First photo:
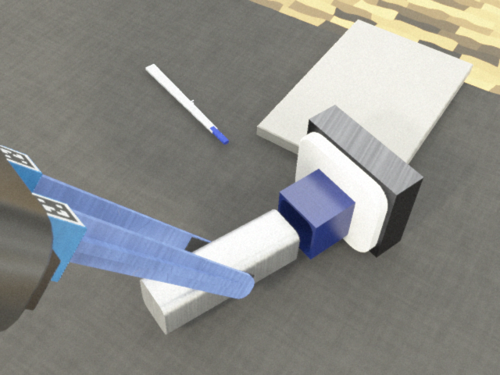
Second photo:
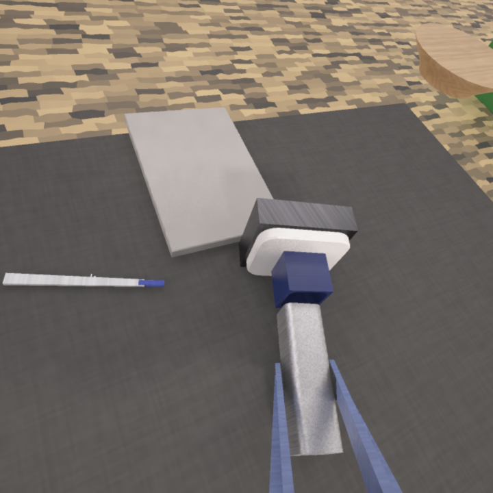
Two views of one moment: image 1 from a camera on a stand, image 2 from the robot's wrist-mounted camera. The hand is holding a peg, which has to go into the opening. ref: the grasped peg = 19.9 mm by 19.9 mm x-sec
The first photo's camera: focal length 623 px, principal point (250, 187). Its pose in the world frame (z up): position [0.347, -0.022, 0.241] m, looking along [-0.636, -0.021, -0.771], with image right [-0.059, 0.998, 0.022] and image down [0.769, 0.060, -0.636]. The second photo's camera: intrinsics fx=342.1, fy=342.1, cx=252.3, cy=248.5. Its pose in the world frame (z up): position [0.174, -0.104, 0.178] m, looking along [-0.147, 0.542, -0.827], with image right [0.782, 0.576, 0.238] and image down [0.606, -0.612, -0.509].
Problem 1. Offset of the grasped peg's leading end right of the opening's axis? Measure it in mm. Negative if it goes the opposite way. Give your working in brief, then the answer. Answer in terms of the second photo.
Tip at (297, 311), opening at (303, 300)
Gap along the axis ≈ 4.2 mm
Pushed straight in, it lands at (296, 303)
Its miss has a component of 7.0 px left
Scale that way ≈ 1.87 px/mm
Offset = 7.0 / 1.87 = 3.7 mm
Answer: -3.7

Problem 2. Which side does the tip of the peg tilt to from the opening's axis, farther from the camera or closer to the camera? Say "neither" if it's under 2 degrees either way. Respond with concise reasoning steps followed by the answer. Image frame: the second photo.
If it were straight, the peg would be seen about 71° from end-on
It's seen about 68° from end-on
Its rear end leans 71 - 68 = 3° closer to the camera, so its tip points farther from the camera
Answer: Farther

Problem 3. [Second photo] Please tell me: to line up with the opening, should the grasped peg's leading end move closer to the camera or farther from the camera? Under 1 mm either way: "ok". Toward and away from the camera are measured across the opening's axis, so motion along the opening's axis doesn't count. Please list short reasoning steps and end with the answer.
The second photo: tip at (297, 311), opening at (303, 300)
The first photo: tip at (284, 234), opening at (295, 226)
Let g be the gap along the axis, d the offset away from the second photo's camera, and s the offset to the right in the second photo
s ≈ -3.8 mm
In the second photo it looks 5.3 mm out along the axis: 0.93 g + 0.36 d = 5.3
In the first photo it looks 0.6 mm across the axis (down is positive): 0.78 d + 0.63 s = 0.6
Solving: g = 4.2 mm, d = 3.8 mm
Answer: Closer

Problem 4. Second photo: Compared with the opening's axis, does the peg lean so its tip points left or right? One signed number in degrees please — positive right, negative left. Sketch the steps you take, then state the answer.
Tip at (297, 311)
50 mm back along its center line: (310, 413)
If it were straight, that would be at (313, 413)
The difference has a component of 2.9 px left
At about 2.19 px/mm, that's 2.9 / 2.19 = 1.3 mm
Its rear end leans asin(1.3 / 50) = 1° that way, so its tip points right
Answer: 1

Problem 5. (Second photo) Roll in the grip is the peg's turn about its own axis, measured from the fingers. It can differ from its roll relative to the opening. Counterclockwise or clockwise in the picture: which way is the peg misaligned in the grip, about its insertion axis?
clockwise

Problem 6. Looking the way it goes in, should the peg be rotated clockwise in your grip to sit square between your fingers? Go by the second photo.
No

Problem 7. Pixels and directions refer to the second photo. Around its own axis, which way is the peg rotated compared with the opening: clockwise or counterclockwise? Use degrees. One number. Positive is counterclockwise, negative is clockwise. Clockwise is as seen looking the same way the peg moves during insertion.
1

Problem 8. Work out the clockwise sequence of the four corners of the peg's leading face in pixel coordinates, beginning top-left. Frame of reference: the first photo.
(272, 205), (300, 236), (295, 262), (269, 233)

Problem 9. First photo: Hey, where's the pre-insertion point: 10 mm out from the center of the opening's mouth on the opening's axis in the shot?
(277, 237)

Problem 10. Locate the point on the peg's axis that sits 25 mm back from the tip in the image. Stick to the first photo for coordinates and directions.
(237, 260)

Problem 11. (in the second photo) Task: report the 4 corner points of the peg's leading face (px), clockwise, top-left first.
(285, 302), (322, 304), (308, 318), (275, 317)

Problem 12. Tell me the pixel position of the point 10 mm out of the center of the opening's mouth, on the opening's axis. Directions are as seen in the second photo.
(306, 318)

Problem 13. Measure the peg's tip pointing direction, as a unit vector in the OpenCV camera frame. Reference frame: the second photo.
[-0.04, -0.84, 0.54]

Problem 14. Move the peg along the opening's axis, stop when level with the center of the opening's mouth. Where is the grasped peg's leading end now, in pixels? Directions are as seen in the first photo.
(291, 230)

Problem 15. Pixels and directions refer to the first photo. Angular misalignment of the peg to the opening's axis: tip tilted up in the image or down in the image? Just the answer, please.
Down

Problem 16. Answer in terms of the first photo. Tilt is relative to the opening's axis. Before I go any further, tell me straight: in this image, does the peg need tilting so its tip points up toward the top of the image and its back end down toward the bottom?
Yes
